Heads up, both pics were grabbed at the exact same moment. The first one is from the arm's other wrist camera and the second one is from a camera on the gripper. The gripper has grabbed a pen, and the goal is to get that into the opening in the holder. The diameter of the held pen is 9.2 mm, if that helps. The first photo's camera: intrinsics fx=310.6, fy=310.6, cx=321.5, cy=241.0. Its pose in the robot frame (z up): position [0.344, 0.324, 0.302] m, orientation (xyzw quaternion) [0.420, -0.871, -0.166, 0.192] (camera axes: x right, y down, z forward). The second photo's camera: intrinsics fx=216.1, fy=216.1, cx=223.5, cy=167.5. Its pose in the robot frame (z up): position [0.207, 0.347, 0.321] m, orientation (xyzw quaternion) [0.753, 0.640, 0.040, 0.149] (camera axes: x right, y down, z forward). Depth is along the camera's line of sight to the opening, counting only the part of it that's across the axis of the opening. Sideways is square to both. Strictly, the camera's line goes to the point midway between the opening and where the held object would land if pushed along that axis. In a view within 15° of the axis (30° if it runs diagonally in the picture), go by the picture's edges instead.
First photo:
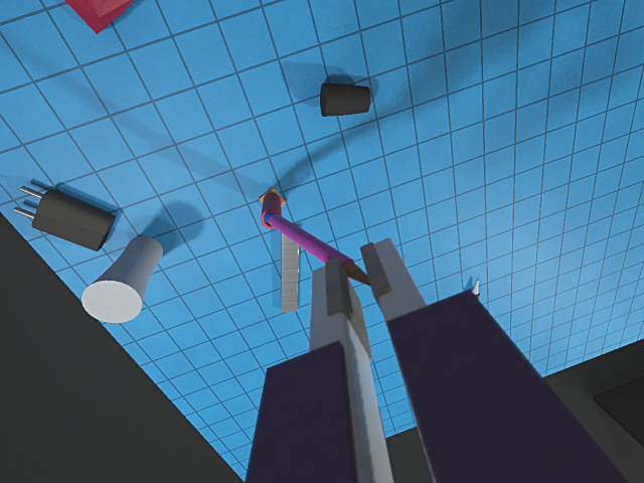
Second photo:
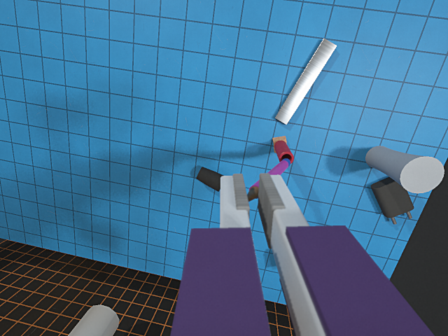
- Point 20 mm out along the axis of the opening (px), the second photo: [289, 165]
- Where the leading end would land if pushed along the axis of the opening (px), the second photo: [286, 161]
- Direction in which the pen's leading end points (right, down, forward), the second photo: [0.45, -0.21, 0.87]
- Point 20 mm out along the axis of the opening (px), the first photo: [271, 228]
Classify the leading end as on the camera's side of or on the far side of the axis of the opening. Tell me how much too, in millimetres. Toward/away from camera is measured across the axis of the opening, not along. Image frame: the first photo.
2.9 mm to the camera's side
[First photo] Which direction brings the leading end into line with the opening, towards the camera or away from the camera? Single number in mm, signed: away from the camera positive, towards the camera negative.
2.9
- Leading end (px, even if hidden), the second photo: [286, 162]
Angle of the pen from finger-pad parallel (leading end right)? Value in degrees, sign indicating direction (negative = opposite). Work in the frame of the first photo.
-27
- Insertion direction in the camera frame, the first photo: [-0.14, -0.39, 0.91]
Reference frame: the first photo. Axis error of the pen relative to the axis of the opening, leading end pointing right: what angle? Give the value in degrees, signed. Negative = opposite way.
-21
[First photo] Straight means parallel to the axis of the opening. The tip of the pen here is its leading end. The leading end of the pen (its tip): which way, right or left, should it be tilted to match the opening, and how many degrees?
Right, 21°
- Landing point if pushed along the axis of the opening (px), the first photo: [269, 215]
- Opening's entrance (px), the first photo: [271, 219]
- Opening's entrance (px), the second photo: [286, 158]
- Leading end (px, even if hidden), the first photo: [269, 216]
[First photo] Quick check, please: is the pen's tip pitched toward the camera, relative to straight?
No
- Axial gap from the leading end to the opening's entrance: 2.4 mm
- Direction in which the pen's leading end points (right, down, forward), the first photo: [-0.49, -0.30, 0.82]
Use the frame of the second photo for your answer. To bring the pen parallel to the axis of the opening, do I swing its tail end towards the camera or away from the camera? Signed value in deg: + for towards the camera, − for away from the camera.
-16
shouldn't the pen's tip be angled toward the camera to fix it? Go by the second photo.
yes
